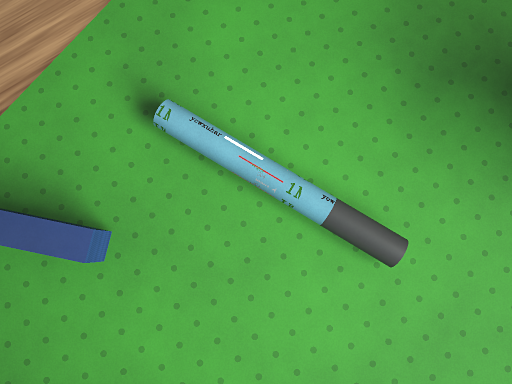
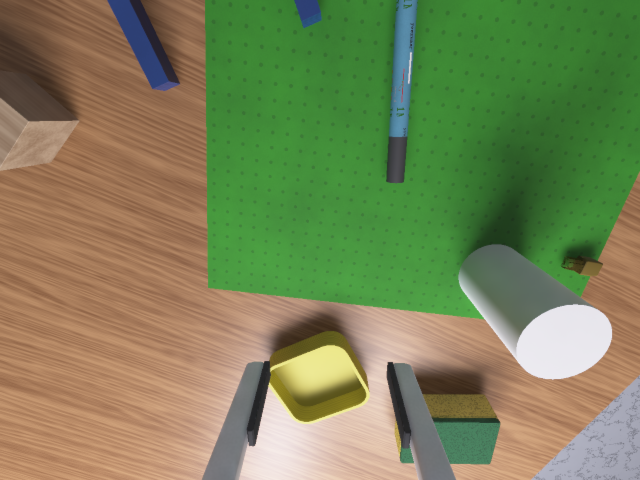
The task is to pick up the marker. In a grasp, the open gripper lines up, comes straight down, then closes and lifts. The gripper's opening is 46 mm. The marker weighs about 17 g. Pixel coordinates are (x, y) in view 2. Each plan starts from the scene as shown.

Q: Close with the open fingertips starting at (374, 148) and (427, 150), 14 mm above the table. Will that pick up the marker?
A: No.

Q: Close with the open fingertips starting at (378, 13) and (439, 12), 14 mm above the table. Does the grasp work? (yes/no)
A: no

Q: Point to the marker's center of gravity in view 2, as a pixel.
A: (400, 99)

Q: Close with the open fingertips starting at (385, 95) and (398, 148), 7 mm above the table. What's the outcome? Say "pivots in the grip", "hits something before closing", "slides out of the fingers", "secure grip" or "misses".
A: hits something before closing

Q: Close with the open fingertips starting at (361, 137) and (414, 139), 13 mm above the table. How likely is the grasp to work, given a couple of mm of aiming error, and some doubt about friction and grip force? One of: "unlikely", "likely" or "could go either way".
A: could go either way
